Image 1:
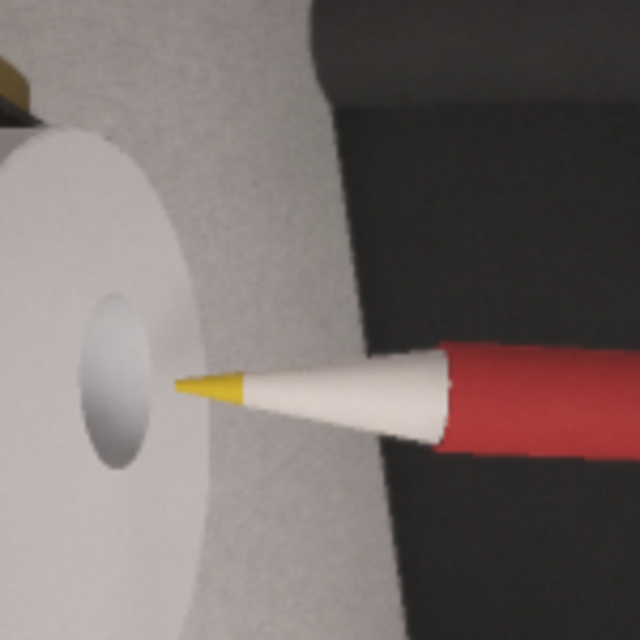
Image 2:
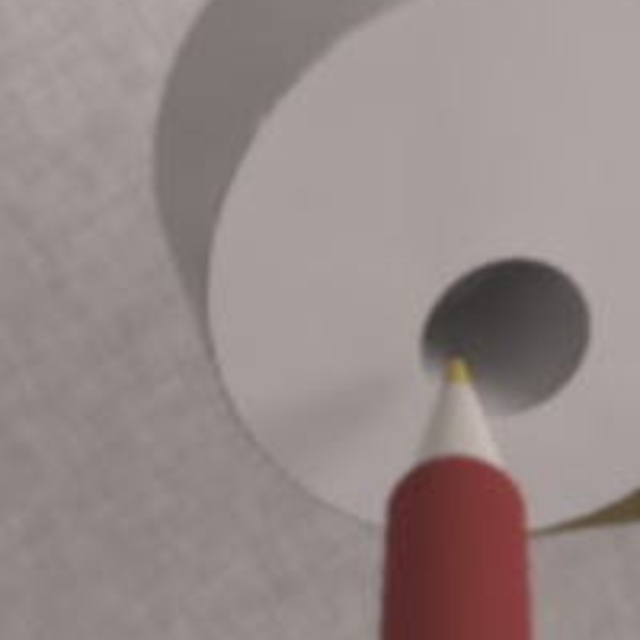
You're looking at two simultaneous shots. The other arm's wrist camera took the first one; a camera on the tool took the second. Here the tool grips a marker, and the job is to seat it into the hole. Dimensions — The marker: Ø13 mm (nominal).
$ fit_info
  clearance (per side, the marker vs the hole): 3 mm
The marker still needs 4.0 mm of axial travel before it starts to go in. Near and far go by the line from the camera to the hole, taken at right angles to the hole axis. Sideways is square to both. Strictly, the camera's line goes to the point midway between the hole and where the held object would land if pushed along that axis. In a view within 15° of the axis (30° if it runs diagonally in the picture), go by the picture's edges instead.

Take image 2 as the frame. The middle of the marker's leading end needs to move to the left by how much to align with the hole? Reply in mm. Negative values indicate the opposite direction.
-5.9

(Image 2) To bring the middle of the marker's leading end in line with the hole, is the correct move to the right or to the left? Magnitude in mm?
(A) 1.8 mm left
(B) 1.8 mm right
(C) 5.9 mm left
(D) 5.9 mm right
D

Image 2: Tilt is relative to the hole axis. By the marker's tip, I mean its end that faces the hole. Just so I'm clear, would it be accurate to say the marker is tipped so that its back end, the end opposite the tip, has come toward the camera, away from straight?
Yes

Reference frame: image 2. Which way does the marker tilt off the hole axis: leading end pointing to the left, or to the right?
right

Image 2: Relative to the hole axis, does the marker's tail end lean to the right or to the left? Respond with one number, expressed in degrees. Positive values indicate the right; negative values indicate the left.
-13

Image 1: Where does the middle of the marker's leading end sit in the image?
(176, 385)

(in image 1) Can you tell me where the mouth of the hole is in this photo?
(119, 382)

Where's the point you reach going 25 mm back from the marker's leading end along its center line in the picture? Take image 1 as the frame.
(390, 395)

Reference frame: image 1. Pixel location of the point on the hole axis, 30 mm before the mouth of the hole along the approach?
(393, 387)

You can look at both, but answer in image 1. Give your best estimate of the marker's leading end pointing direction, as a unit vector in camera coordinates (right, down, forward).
[-0.99, -0.03, -0.10]

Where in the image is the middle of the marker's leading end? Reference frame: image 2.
(456, 364)

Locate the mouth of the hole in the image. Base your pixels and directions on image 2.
(506, 339)

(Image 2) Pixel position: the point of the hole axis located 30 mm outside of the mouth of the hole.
(595, 478)

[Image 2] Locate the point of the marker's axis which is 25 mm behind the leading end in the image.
(456, 484)

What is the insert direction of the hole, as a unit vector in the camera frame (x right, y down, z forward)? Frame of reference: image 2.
[-0.25, -0.49, 0.84]

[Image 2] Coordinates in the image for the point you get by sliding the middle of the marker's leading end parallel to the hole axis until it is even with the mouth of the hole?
(446, 347)

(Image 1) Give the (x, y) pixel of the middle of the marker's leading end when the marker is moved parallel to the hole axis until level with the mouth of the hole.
(142, 384)
